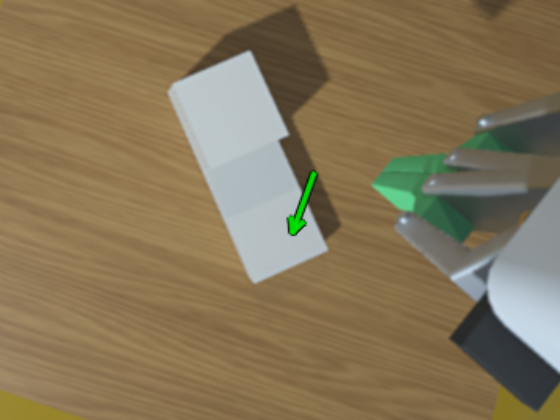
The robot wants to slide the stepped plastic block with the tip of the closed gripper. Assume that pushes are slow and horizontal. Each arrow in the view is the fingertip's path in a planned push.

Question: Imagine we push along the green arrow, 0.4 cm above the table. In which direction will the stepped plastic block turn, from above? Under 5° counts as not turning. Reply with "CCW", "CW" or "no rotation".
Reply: CW
